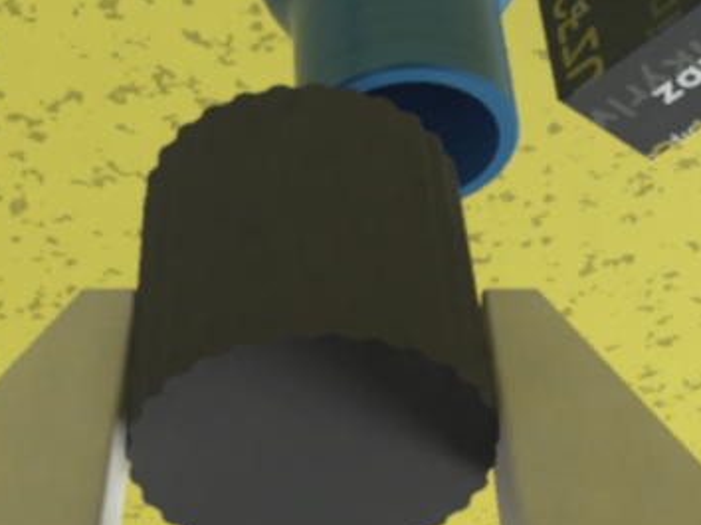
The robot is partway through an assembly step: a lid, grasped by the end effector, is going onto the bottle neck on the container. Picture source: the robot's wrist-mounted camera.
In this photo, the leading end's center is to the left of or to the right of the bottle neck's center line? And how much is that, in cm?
left, 0.9 cm
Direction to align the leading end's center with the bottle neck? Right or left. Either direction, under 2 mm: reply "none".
right
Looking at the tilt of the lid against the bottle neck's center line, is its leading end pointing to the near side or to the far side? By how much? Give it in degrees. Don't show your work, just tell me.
far side, 7 deg
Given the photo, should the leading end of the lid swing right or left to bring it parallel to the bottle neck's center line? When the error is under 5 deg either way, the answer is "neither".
neither
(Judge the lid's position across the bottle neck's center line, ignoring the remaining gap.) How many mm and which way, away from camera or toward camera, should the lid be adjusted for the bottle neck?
2 mm away from the camera.
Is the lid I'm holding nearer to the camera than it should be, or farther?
It's nearer than it should be.
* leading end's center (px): (302, 206)
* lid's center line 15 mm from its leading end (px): (308, 350)
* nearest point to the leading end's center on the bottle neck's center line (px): (415, 215)
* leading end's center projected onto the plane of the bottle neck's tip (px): (299, 136)
